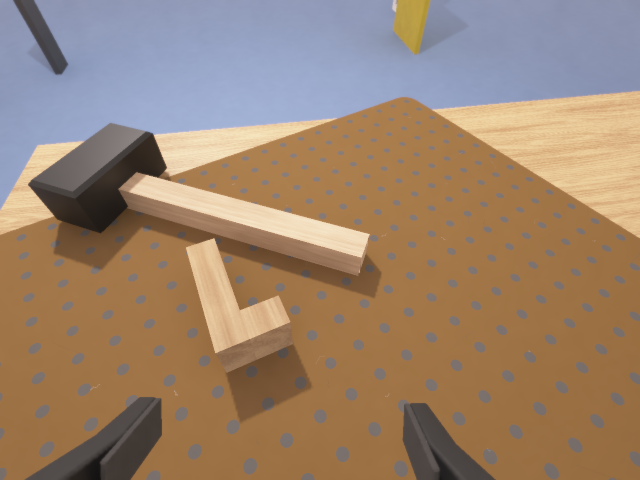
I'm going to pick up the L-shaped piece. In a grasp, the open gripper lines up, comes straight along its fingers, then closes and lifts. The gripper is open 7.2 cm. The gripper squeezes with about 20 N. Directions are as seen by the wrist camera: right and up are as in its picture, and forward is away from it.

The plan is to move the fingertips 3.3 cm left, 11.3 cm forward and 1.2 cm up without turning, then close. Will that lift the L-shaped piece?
Yes
